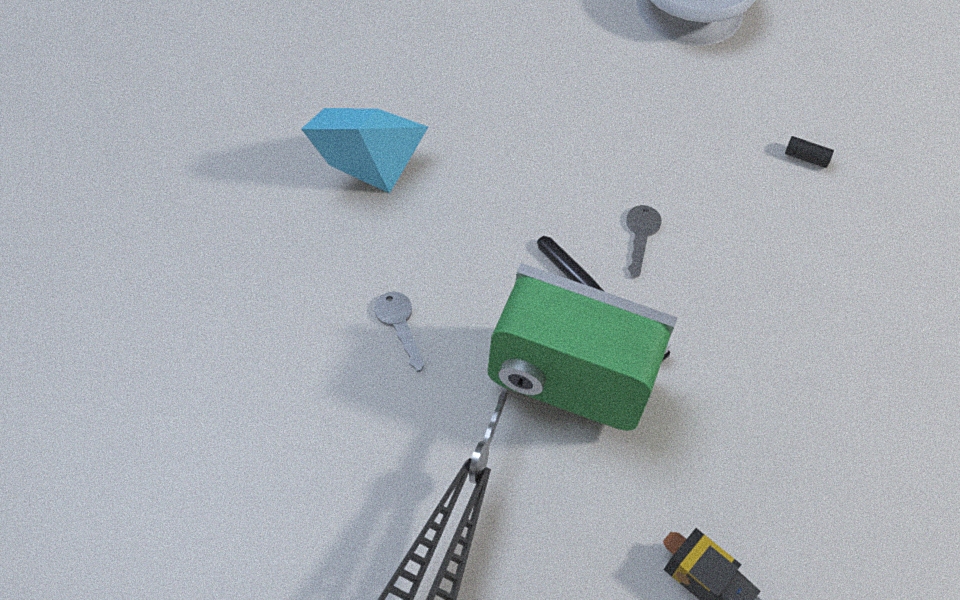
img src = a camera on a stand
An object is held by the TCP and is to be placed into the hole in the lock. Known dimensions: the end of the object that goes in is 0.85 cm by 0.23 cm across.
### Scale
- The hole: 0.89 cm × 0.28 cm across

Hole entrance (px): [520, 381]
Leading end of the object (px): [505, 390]
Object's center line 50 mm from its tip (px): [475, 472]
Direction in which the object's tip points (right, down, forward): [0.32, -0.80, 0.51]
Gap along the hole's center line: 5.5 mm
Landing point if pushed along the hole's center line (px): [508, 382]

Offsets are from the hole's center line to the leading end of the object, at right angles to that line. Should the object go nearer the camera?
Yes

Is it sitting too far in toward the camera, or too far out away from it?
Too far out away from it

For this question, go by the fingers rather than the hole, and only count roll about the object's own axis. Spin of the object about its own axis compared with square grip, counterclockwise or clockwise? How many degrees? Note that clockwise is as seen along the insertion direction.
Unclear from this view: somewhere between 21° counterclockwise and 52° counterclockwise. A closer look or another angle would help.

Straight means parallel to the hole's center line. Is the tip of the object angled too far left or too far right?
Too far left

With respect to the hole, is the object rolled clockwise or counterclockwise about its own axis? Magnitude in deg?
Hard to tell from this view: somewhere between 16° clockwise and 14° counterclockwise. A closer look or another angle would help.
